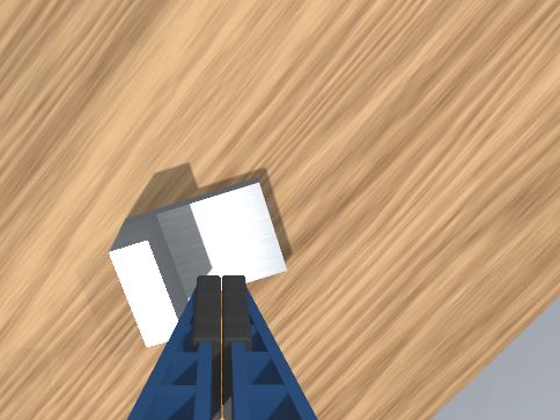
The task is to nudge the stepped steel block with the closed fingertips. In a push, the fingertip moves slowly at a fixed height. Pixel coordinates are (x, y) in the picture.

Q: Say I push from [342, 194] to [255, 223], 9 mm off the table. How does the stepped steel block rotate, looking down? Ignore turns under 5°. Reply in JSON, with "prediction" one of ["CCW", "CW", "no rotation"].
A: {"prediction": "no rotation"}
